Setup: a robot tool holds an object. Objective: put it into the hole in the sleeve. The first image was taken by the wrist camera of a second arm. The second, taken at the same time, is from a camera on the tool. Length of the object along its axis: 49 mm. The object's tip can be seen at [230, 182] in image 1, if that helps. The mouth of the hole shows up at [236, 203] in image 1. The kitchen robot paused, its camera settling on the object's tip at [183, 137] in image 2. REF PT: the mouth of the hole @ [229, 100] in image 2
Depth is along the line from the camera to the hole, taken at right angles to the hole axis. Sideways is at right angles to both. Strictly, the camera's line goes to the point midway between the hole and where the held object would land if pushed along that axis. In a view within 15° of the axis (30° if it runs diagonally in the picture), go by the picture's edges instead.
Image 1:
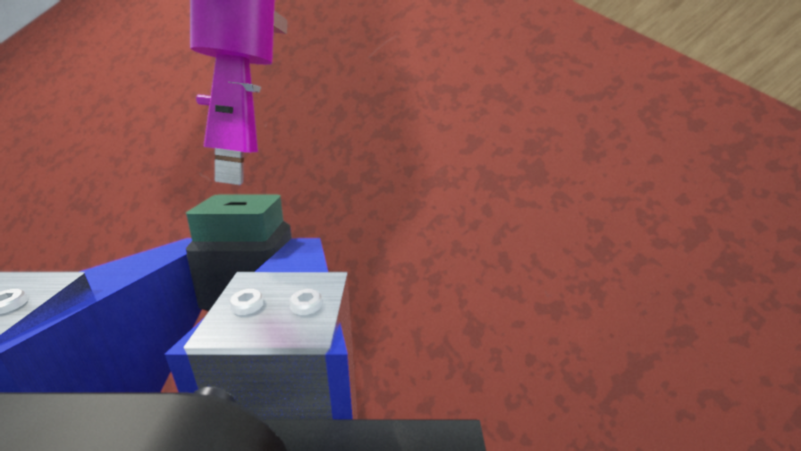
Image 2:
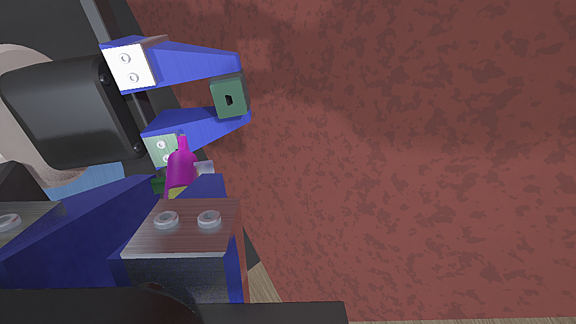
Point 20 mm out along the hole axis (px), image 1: [221, 111]
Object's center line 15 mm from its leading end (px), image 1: [232, 84]
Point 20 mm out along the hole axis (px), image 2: [226, 115]
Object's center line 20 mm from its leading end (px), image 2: [182, 163]
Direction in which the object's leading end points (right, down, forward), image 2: [-0.28, -0.57, 0.77]
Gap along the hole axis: 10.7 mm
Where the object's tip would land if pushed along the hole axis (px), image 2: [187, 128]
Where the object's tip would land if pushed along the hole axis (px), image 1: [240, 243]
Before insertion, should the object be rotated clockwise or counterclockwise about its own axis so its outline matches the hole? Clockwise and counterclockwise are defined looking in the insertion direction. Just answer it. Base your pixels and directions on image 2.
Counterclockwise
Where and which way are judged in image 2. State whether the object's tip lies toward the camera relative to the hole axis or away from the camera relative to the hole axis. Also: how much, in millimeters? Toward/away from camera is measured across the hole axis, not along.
Away, 20.0 mm
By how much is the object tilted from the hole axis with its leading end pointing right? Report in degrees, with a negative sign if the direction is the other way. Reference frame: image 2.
-10
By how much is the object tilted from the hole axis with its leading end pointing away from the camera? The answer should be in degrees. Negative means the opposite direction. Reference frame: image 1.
-4
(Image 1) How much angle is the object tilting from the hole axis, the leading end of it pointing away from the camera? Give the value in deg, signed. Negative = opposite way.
-4
